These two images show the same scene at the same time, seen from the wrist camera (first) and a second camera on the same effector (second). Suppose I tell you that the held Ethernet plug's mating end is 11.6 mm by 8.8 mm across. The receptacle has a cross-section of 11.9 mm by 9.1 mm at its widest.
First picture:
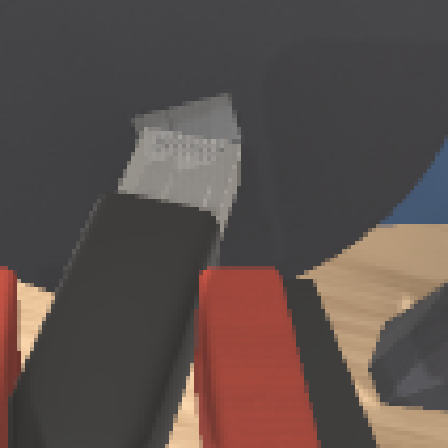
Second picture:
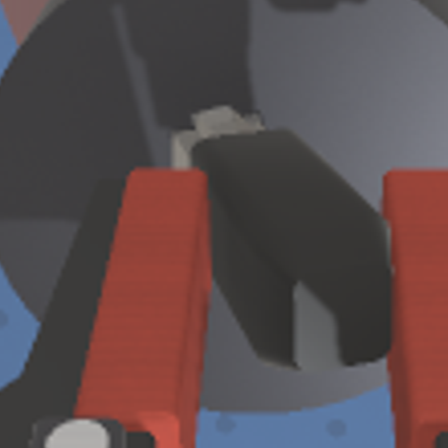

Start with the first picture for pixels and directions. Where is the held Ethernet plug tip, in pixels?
(192, 155)
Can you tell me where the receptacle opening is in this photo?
(186, 129)
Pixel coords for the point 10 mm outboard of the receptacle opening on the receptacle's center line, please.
(193, 175)
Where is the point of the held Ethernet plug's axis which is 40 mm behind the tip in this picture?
(89, 427)
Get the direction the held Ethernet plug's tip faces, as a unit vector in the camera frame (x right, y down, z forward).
[0.29, -0.64, 0.71]
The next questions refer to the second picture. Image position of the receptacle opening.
(222, 146)
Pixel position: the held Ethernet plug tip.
(217, 151)
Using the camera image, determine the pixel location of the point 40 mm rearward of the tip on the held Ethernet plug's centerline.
(313, 277)
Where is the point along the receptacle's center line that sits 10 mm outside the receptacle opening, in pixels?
(216, 184)
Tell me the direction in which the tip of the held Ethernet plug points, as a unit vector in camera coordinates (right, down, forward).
[-0.29, -0.22, 0.93]
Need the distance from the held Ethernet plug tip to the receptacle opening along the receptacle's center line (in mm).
3.8 mm
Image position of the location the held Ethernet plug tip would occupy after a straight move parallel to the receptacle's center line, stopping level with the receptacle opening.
(219, 137)
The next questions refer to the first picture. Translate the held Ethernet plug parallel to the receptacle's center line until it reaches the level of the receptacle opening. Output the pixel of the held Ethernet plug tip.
(189, 138)
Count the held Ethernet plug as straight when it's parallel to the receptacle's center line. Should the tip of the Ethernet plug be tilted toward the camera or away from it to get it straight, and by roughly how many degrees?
Away from the camera, 7°
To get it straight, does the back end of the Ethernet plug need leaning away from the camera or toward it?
Toward the camera
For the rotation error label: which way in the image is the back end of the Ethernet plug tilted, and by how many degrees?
Left, 20°
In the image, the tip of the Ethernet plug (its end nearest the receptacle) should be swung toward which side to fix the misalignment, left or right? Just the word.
left
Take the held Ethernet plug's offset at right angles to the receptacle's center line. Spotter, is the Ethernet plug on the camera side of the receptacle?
No
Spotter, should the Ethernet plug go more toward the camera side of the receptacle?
Yes
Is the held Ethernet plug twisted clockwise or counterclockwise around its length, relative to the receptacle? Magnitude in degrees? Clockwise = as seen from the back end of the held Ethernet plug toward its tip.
clockwise, 16°
